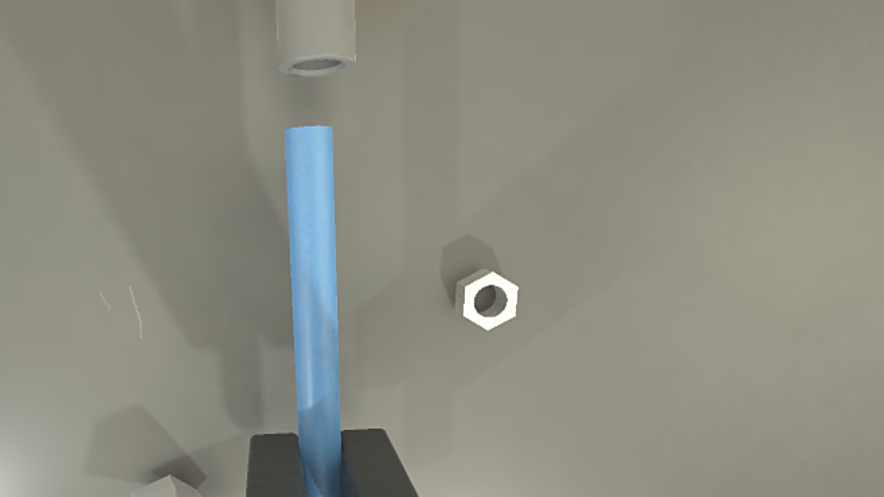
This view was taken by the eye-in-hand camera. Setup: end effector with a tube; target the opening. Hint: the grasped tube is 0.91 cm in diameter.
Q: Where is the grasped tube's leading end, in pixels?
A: [308, 129]
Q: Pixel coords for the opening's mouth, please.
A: [316, 67]
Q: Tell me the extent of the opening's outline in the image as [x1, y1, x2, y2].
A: [292, 60, 342, 74]
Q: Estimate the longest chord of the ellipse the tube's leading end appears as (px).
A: 48 px
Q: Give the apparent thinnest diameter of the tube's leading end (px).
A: 7 px
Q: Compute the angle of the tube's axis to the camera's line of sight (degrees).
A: 82°
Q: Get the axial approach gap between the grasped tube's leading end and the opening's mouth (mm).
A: 10.9 mm
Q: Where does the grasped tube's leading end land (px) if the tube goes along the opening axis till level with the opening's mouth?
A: [305, 68]
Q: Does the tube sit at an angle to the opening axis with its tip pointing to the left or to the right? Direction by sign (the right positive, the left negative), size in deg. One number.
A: 0
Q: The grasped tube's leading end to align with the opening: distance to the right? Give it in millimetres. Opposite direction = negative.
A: 2.0
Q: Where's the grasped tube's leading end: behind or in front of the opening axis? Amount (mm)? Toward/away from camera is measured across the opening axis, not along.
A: Behind, 0.2 mm
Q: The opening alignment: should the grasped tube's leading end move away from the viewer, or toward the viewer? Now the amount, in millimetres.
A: Toward, 0.2 mm
